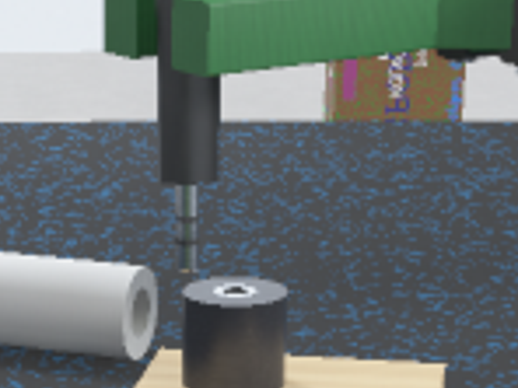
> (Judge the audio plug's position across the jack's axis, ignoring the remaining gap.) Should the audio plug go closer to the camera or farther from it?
Farther
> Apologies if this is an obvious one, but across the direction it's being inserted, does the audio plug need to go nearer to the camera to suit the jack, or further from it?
further
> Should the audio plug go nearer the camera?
No
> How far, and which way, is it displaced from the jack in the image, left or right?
7.2 mm left
